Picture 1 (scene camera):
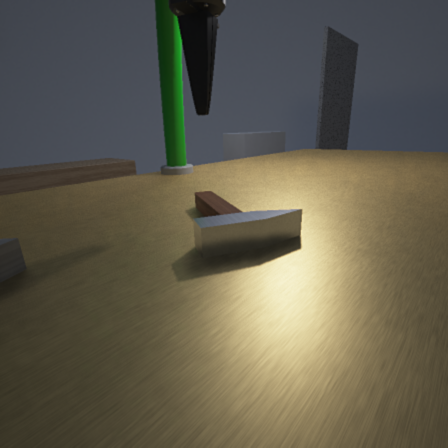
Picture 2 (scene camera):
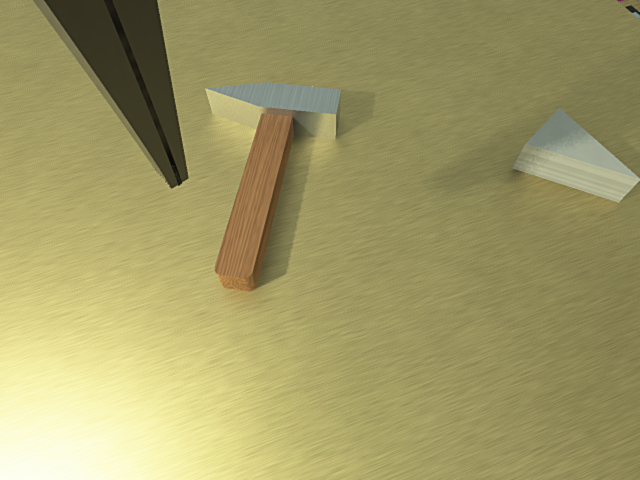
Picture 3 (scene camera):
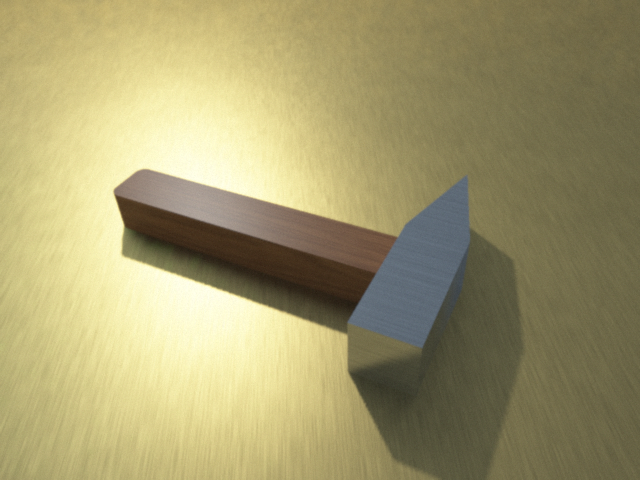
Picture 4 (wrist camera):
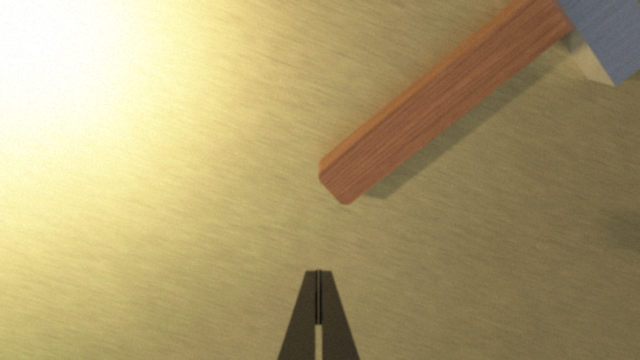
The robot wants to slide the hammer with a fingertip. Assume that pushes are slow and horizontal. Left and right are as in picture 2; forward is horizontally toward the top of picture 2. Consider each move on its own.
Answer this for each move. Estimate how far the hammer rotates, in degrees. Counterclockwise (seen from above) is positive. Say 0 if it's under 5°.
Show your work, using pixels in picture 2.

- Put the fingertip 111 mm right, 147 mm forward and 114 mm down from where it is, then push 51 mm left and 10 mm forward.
Center of mass: [283, 115]
Path: [370, 122] to [310, 114]
Looking along the push, its line passes 2 mm right of the center of mass.
That leaves almost no lever to turn it.
Answer: 0

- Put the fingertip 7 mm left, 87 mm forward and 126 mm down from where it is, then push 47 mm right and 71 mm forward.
Center of mass: [283, 115]
Path: [226, 189] to [287, 124]
Looking along the push, its line passes 4 mm right of the center of mass.
The fingertip meets that side 65° from head-on, so it slides along it, and the force ends up right of the center of mass.
That turns it counterclockwise.
Answer: 32

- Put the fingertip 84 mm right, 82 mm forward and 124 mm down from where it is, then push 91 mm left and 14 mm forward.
Center of mass: [283, 115]
Path: [340, 191] to [227, 178]
Looking along the push, its line passes 70 mm left of the center of mass.
Pushing on the left turns it clockwise.
Answer: -35

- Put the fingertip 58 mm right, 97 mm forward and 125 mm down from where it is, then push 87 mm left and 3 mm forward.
Center of mass: [283, 115]
Path: [308, 177] to [202, 175]
Looking along the push, its line passes 62 mm left of the center of mass.
Pushing on the left turns it clockwise.
Answer: -46

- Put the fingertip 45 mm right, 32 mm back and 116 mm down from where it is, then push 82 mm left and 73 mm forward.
Center of mass: [283, 115]
Path: [284, 324] to [177, 230]
Looking along the push, its line passes 138 mm left of the center of mass.
Pushing on the left turns it clockwise.
Answer: -24

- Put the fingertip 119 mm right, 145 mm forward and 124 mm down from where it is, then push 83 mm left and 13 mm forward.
Center of mass: [283, 115]
Path: [379, 131] to [284, 121]
Looking along the push, its line passes 2 mm left of the center of mass.
That leaves almost no lever to turn it.
Answer: 0

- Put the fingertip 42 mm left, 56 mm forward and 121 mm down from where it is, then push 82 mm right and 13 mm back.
Center of mass: [283, 115]
Path: [176, 217] to [282, 231]
Looking along the push, its line passes 115 mm right of the center of mass.
Pushing on the right turns it counterclockwise.
Answer: 21

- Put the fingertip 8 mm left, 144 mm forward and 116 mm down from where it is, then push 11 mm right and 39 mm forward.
Center of mass: [283, 115]
Path: [230, 128] to [247, 95]
Looking along the push, its line passes 38 mm left of the center of mass.
Pushing on the left turns it clockwise.
Answer: -24
